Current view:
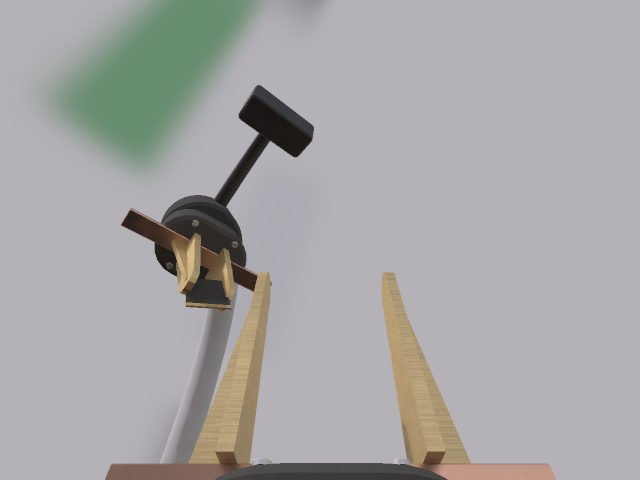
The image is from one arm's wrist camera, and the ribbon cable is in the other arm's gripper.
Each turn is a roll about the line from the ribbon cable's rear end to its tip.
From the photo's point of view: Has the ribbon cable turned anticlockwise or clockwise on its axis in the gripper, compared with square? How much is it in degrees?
21.9° anticlockwise
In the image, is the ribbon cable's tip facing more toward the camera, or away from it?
toward
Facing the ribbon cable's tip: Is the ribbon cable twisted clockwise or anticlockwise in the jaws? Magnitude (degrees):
21.9° anticlockwise
